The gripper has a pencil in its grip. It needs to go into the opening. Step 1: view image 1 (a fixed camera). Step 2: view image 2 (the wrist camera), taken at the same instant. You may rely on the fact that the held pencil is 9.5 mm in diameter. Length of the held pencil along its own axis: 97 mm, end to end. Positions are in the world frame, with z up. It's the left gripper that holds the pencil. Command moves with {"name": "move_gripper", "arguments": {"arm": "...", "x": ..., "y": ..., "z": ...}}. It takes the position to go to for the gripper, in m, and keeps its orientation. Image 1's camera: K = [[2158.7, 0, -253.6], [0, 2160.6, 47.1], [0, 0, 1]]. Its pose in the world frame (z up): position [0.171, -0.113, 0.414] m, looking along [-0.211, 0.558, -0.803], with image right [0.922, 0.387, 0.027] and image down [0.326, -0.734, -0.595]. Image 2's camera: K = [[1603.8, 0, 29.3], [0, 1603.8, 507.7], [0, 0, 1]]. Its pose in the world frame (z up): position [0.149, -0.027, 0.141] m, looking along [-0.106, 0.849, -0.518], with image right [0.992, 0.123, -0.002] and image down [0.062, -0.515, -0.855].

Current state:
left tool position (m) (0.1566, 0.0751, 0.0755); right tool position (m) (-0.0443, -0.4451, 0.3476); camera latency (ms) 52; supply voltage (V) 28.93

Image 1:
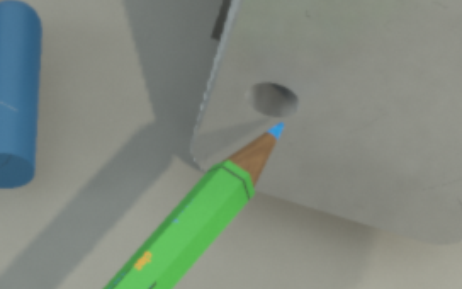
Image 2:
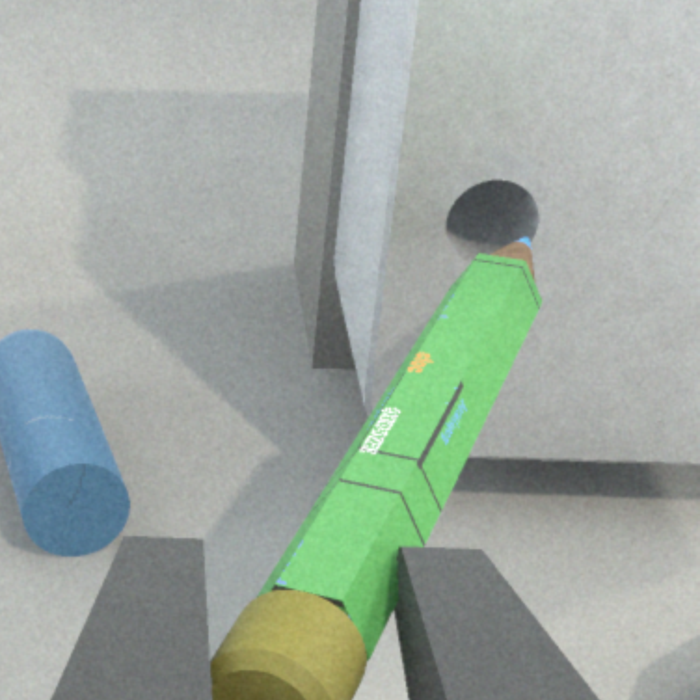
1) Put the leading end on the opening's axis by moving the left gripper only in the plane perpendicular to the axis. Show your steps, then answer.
Now at (0.1566, 0.0751, 0.0755)
Move by (-0.0029, -0.0001, 0.0002)
x: 0.1566 - 0.0029 = 0.1537
y: 0.0751 - 0.0001 = 0.0750
z: 0.0755 + 0.0002 = 0.0757
So: {"name": "move_gripper", "arguments": {"arm": "left", "x": 0.1537, "y": 0.0750, "z": 0.0757}}
